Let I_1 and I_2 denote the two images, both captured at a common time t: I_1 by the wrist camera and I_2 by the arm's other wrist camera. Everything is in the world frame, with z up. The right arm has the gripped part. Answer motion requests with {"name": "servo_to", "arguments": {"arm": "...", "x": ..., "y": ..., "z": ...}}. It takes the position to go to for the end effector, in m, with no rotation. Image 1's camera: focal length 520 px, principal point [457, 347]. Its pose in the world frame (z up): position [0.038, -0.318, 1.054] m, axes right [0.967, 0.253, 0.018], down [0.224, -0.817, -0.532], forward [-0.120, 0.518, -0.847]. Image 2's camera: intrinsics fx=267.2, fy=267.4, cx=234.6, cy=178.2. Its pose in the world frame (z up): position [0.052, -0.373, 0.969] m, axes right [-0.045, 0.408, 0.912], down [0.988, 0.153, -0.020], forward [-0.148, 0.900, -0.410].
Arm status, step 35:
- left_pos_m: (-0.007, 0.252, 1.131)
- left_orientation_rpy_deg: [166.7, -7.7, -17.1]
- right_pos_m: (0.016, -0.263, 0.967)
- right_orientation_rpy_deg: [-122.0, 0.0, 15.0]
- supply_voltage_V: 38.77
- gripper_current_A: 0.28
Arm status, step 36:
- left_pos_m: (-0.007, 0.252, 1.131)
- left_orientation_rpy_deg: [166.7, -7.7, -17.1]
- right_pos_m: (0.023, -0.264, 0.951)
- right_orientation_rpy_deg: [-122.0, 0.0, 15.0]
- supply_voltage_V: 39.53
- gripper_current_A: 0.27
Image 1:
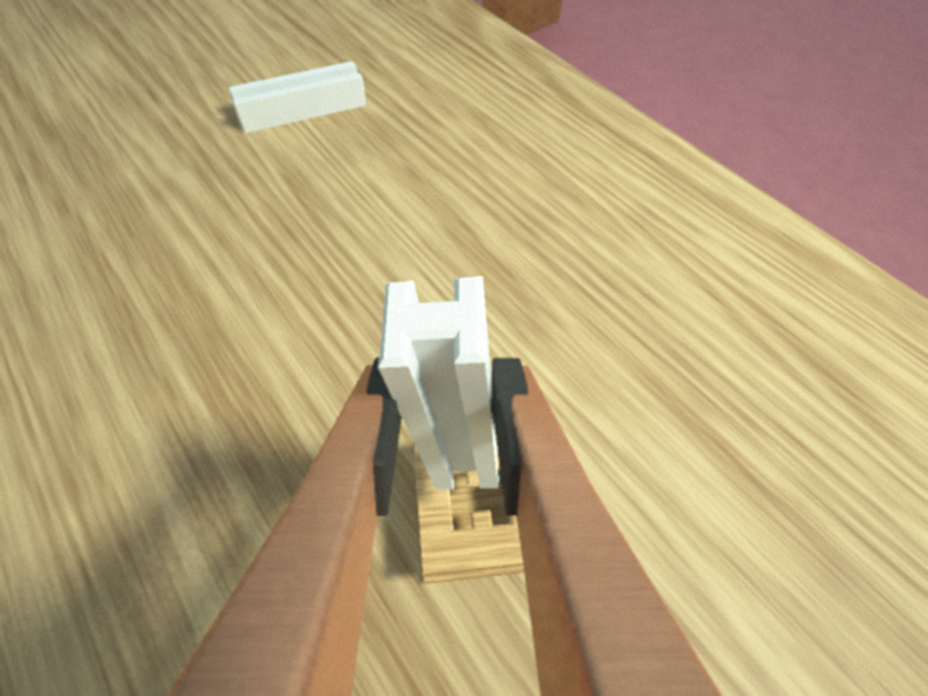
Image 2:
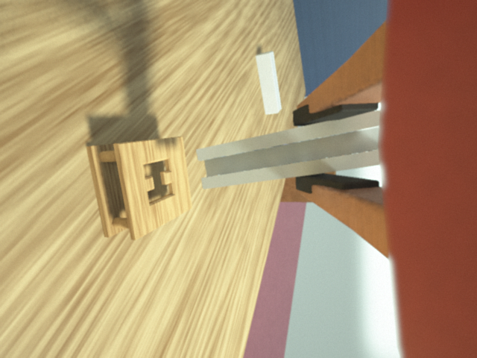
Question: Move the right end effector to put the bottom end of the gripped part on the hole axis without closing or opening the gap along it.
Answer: {"name": "servo_to", "arguments": {"arm": "right", "x": 0.029, "y": -0.266, "z": 0.951}}
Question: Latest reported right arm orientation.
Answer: [-122.0, 0.0, 15.0]
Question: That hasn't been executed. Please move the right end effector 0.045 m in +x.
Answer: {"name": "servo_to", "arguments": {"arm": "right", "x": 0.068, "y": -0.264, "z": 0.951}}
